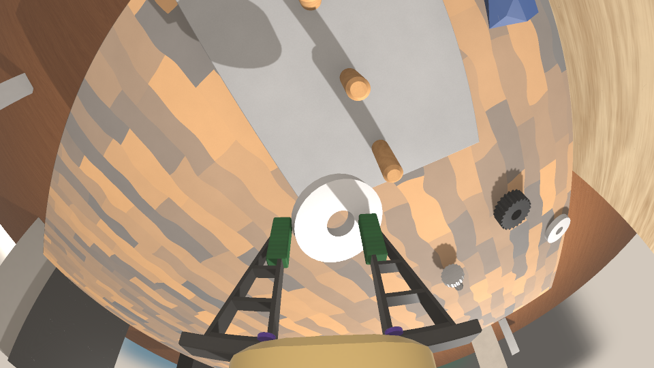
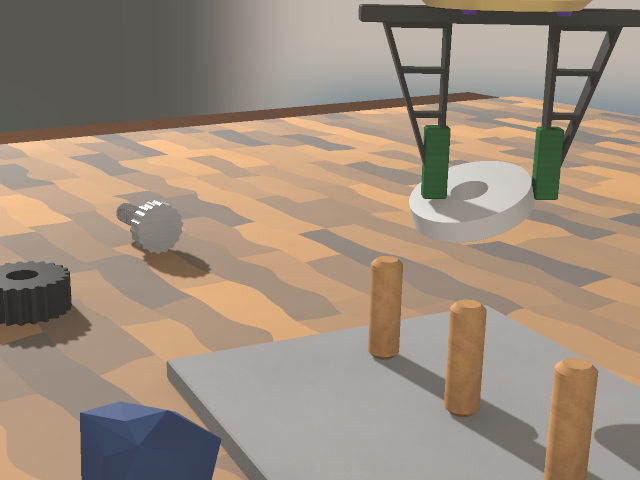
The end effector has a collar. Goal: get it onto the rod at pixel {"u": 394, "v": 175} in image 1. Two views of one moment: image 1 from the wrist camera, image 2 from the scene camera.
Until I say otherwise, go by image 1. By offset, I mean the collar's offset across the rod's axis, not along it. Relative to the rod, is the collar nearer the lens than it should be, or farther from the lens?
Farther
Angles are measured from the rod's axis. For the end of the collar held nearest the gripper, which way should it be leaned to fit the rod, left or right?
left
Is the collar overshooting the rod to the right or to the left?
left
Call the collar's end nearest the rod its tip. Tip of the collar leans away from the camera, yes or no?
Yes
